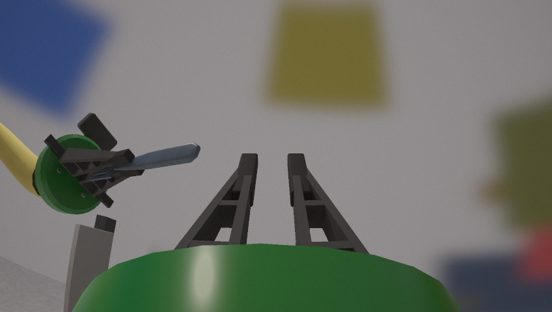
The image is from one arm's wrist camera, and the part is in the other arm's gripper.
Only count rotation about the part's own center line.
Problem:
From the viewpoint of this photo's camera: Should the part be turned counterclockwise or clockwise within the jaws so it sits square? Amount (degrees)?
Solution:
9° clockwise
